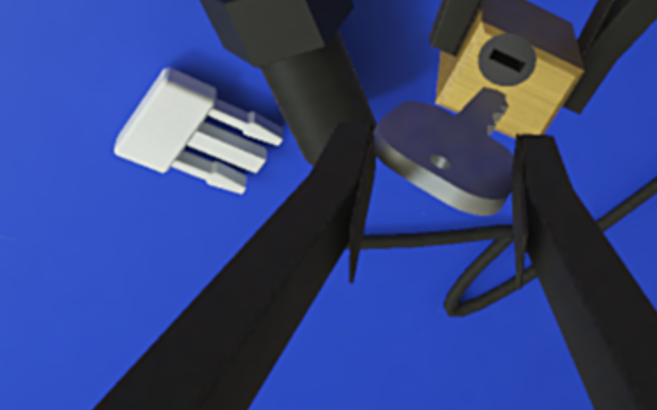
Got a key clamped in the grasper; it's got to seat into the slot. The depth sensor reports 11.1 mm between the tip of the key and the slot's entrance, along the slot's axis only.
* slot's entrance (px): (507, 60)
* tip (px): (499, 96)
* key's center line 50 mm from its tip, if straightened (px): (504, 230)
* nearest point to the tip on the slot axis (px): (508, 81)
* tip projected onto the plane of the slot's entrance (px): (498, 74)

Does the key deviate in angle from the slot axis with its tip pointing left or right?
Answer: right

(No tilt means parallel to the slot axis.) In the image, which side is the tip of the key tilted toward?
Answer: Right

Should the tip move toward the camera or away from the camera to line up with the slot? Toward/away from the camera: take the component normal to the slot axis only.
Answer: toward

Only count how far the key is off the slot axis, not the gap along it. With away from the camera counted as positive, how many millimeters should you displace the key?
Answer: -4 mm

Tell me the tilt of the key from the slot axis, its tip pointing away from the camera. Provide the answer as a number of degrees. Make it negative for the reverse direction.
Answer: 12.9

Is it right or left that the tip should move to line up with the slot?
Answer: right

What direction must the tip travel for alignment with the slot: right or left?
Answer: right

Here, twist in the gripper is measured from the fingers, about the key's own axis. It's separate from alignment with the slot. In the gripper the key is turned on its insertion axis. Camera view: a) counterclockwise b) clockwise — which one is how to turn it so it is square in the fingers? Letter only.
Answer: a

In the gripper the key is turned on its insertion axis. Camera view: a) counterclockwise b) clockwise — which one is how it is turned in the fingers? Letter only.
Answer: b
